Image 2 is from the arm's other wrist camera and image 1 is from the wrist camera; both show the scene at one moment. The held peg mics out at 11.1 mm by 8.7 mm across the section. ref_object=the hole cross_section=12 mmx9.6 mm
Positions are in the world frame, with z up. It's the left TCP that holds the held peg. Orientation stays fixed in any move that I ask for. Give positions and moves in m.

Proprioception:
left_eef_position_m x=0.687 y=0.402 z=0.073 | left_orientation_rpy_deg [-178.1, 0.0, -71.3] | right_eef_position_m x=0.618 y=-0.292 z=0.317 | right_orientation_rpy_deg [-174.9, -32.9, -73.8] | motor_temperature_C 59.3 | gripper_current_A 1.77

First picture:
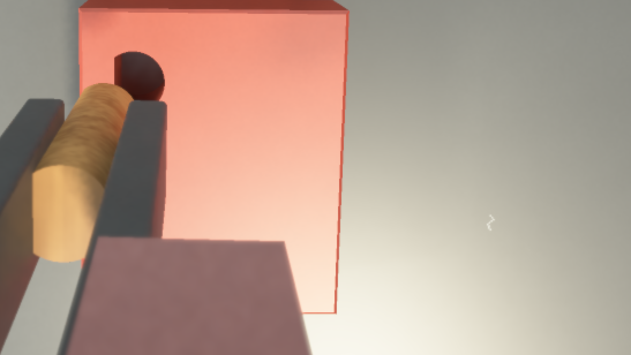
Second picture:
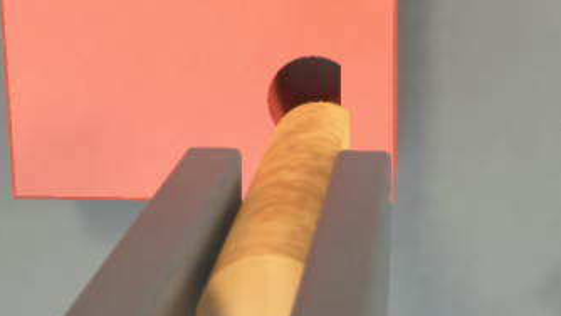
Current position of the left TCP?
x=0.687 y=0.402 z=0.073
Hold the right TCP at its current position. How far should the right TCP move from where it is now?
x=0.000 y=0.000 z=0.000
